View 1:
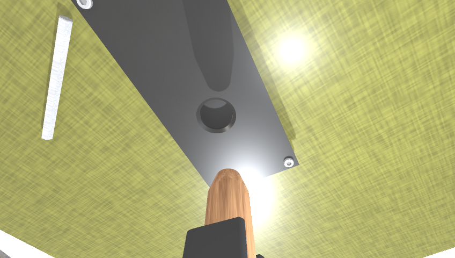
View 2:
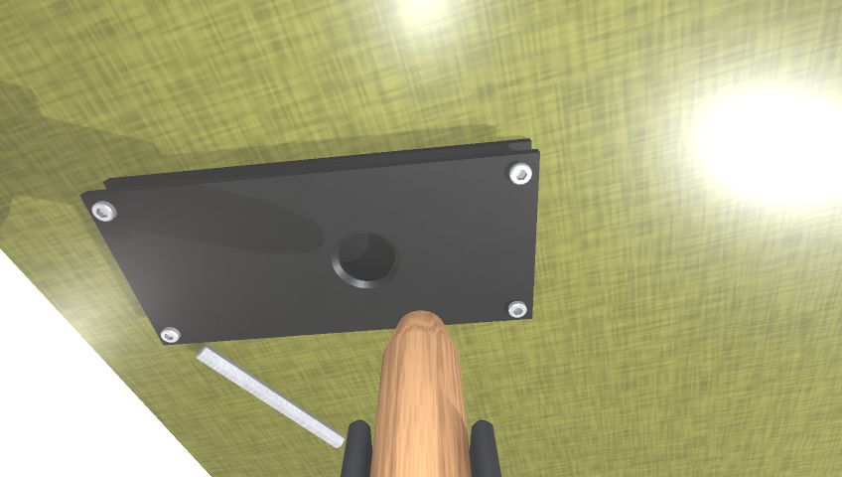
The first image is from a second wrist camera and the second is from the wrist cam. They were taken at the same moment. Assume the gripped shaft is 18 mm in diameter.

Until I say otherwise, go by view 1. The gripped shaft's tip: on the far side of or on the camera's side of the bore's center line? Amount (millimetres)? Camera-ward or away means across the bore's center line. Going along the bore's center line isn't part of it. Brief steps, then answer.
View 1: tip at [228, 178], bore at [216, 116]
View 2: tip at [420, 328], bore at [365, 260]
Let g be the gap along the axis, d the offset away from view 1's camera, and s the offset to the right in view 1
s ≈ 7.7 mm
In view 1 it looks 28.6 mm out along the axis: 0.45 g + 0.89 d - 0.06 s = 28.6
In view 2 it looks 17.4 mm across the axis (right is positive): 0.98 d + 0.18 s = 17.4
Solving: g = 32.3 mm, d = 16.3 mm
Answer: far side, 16.3 mm
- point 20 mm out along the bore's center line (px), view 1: [214, 134]
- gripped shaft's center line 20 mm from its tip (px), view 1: [228, 212]
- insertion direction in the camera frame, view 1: [0.00, -0.50, 0.87]
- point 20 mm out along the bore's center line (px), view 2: [357, 299]
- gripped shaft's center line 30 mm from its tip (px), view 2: [420, 435]
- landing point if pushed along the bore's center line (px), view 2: [421, 259]
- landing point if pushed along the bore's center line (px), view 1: [228, 141]
